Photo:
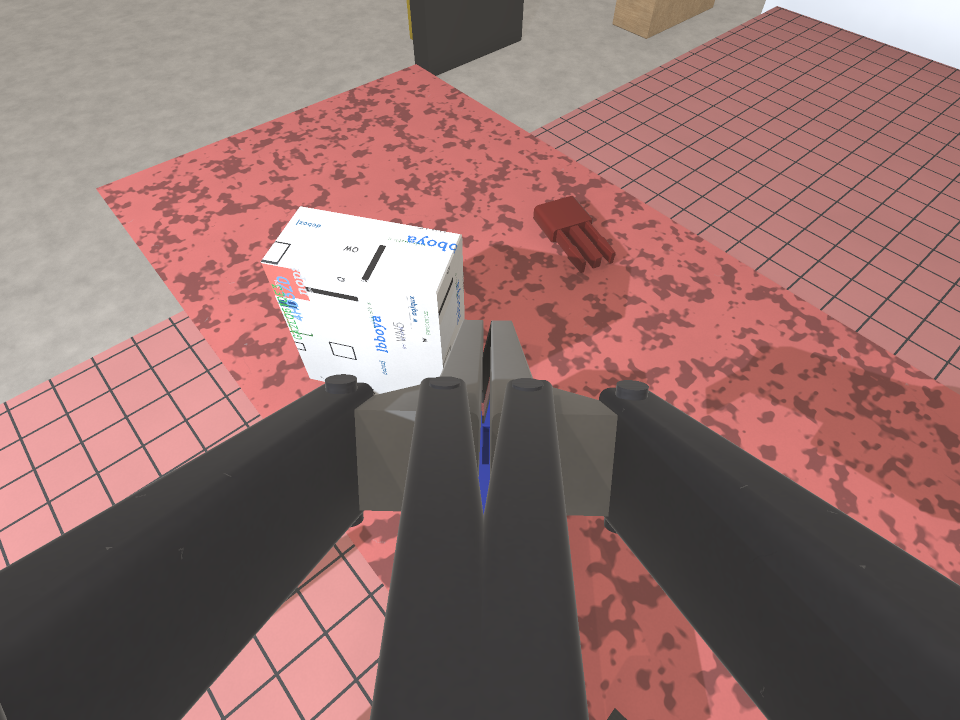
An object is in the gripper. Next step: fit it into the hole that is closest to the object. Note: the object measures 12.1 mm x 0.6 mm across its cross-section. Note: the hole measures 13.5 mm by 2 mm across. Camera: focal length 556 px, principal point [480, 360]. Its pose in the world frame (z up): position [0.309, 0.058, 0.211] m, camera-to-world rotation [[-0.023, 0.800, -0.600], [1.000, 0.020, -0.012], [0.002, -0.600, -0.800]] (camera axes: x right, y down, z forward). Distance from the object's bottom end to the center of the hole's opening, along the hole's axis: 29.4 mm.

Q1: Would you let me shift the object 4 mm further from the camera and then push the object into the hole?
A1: No. Roll the object 10° anticlockwise, as seen from its top. Then make that move, and guide it straight in.

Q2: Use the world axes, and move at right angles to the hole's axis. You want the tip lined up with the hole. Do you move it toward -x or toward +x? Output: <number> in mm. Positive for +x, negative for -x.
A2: -4

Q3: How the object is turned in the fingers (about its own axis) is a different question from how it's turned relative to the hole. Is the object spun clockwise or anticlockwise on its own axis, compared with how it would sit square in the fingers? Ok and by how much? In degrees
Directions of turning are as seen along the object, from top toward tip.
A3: 10° clockwise

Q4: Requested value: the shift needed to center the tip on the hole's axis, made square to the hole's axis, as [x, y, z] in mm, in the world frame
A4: [-3.5, 0.0, 0.0]

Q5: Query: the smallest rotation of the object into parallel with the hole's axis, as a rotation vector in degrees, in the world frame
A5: [-1, 0, 0]
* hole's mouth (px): [486, 444]
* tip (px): [487, 404]
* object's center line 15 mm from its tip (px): [487, 372]
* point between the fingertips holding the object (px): [486, 351]
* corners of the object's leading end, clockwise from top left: [490, 386], [492, 386], [484, 423], [482, 423]
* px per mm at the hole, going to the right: 3.1
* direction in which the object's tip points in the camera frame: [0.01, 0.60, 0.80]
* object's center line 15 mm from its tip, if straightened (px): [488, 372]
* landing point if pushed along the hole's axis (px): [486, 454]
